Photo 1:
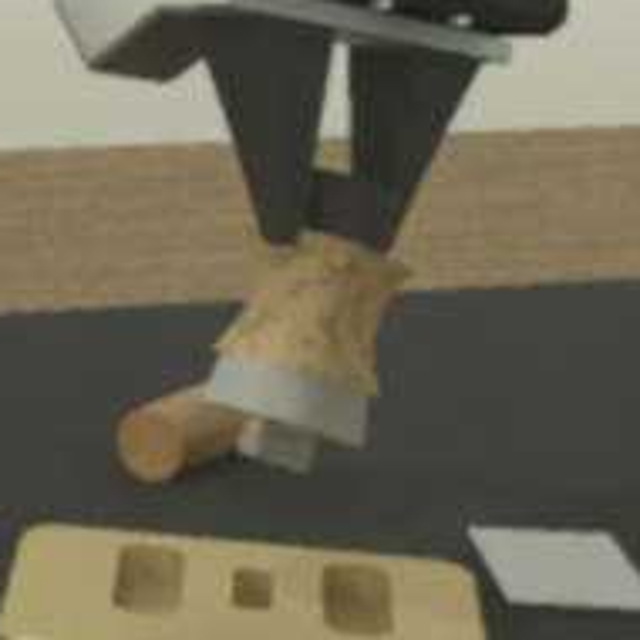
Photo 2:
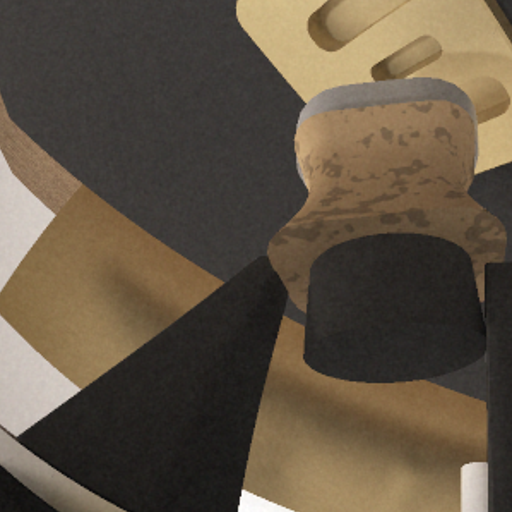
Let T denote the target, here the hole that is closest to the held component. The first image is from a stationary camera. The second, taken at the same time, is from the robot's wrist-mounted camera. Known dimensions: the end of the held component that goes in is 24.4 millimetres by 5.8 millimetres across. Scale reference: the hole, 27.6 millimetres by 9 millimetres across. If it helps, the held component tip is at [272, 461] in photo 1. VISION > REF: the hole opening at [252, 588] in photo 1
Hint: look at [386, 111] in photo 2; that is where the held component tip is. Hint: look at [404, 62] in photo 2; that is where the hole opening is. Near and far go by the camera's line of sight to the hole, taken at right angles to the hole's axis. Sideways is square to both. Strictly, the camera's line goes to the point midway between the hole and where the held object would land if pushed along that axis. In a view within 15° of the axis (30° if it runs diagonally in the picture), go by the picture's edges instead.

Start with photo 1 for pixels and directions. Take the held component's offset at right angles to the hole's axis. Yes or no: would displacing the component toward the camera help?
Yes
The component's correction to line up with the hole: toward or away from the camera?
Toward
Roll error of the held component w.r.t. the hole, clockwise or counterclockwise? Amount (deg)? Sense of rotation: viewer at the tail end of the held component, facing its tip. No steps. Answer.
34 deg clockwise
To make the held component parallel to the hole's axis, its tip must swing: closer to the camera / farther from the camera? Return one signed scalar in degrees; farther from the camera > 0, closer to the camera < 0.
19
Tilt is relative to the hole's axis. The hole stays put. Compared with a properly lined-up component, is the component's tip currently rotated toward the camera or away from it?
The tip is rotated 19° toward the camera.
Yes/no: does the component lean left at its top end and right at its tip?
no
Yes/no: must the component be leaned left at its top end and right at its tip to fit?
yes
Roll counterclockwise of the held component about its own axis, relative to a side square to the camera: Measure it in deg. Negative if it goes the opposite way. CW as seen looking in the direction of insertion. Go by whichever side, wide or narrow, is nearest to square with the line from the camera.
-31
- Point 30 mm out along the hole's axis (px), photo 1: [261, 461]
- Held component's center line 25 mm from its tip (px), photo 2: [387, 175]
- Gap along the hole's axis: 28.7 mm
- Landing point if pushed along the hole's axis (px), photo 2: [420, 61]
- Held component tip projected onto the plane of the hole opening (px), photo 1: [263, 582]
